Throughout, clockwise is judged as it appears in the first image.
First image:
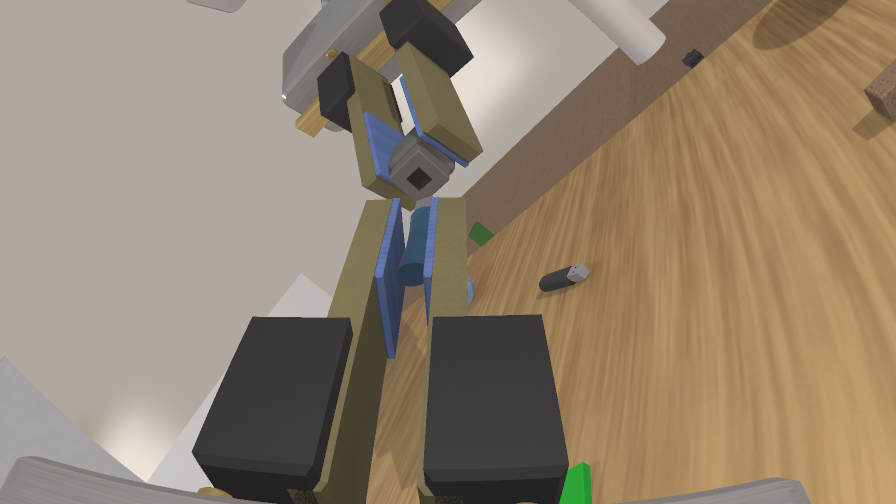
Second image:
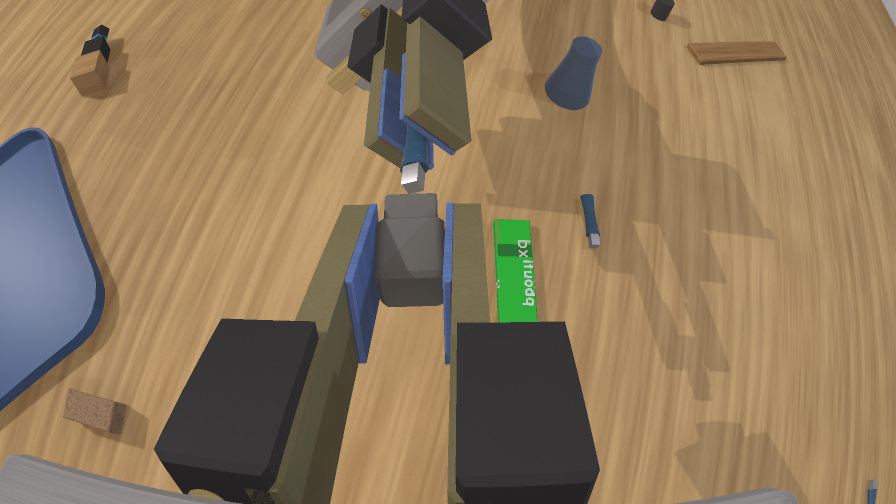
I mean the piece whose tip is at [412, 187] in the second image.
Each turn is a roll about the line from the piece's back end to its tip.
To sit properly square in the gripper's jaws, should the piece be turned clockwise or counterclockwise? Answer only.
clockwise
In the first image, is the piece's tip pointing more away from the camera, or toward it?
away
